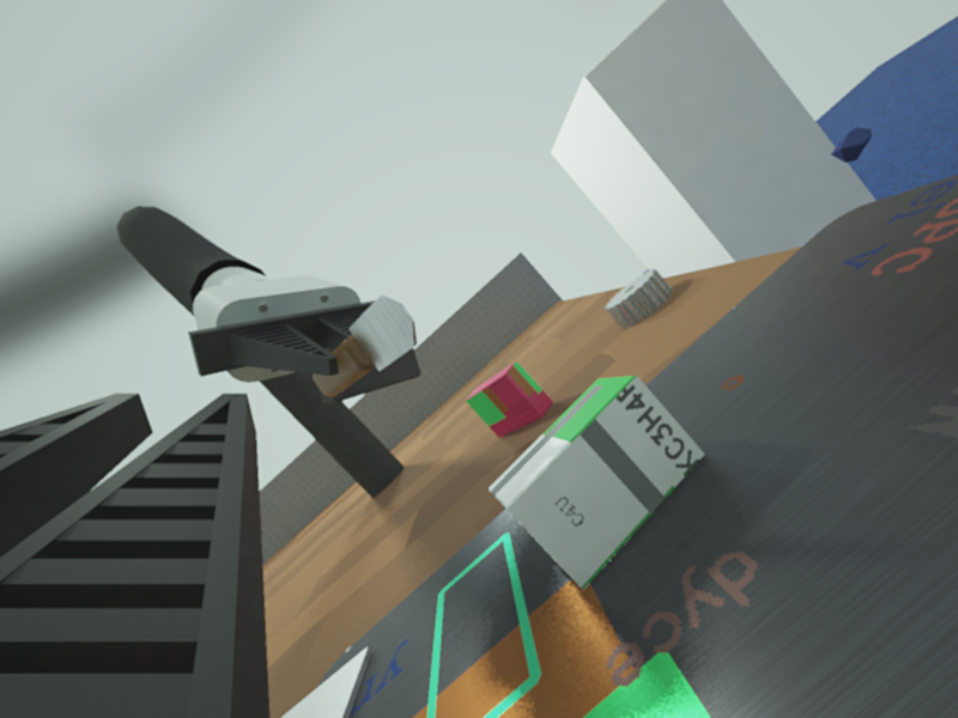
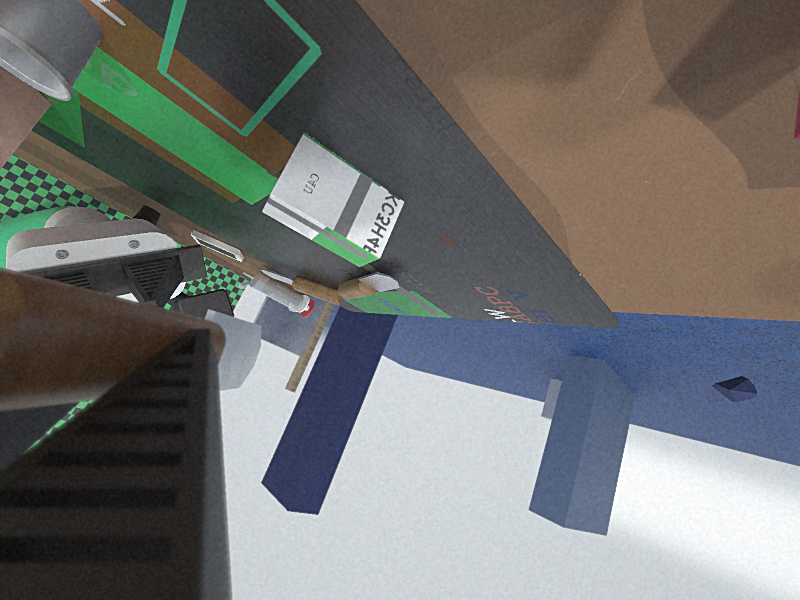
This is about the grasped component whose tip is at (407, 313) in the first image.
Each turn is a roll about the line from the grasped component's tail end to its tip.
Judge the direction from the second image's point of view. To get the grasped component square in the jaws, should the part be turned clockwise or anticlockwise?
anticlockwise

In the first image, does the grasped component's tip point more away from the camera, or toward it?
toward

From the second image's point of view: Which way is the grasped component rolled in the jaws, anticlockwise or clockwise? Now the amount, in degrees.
clockwise, 16°

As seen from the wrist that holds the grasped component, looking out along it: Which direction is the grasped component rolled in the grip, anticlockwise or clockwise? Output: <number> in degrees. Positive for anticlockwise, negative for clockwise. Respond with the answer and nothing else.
-16

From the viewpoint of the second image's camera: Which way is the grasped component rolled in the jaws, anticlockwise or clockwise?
clockwise
